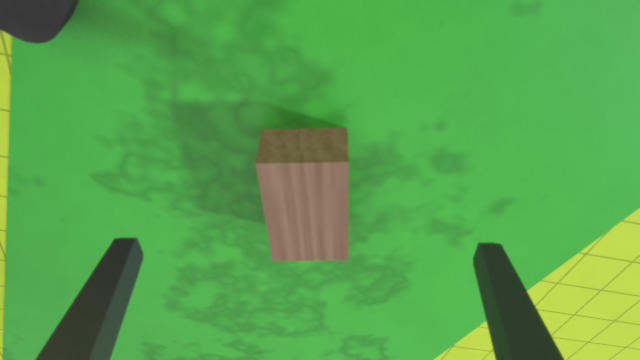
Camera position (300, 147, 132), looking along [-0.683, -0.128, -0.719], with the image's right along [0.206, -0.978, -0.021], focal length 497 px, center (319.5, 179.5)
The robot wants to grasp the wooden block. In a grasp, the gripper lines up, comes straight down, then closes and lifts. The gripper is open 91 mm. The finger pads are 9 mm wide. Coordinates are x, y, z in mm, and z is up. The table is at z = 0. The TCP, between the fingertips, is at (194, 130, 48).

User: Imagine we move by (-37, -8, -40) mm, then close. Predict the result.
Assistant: It's held firmly, and lifts cleanly.

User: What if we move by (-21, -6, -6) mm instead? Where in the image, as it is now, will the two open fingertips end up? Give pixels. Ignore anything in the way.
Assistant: (167, 274) and (460, 279)

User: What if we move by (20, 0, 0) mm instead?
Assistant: (137, 197) and (509, 201)

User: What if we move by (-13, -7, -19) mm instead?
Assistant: (180, 227) and (465, 230)

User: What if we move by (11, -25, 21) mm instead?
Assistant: (223, 304) and (616, 311)

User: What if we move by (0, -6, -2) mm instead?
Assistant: (163, 243) and (493, 248)
